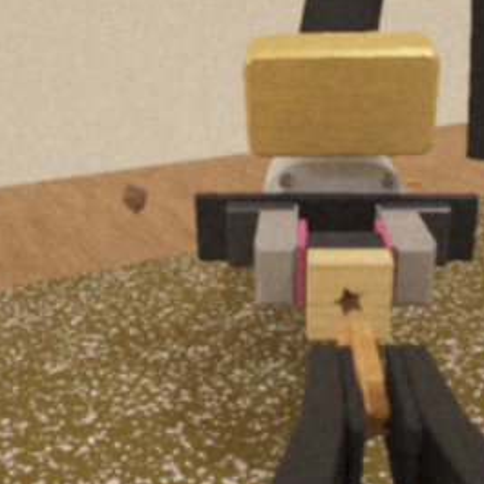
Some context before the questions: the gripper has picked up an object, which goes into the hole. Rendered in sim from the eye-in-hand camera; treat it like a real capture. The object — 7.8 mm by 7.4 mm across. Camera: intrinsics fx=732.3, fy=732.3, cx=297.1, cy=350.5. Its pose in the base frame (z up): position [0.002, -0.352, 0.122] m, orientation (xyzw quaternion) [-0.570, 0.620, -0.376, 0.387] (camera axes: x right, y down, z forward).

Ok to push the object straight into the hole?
Yes. It's lined up and straight, so guide it straight in.

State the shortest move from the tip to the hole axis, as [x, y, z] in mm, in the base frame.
[0.0, 0.0, 0.0]

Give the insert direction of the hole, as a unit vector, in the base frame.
[1.00, -0.05, 0.00]

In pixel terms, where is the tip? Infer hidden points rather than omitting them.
[354, 330]

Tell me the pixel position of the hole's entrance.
[349, 302]

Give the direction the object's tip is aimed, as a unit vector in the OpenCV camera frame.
[0.00, -0.42, 0.91]

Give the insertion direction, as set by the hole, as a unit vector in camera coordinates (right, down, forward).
[0.00, -0.42, 0.91]

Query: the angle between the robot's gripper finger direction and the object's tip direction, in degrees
0°

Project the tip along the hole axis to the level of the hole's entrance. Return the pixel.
[349, 302]

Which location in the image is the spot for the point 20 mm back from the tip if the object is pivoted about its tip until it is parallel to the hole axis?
[361, 368]

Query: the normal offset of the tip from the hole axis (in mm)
0.0 mm
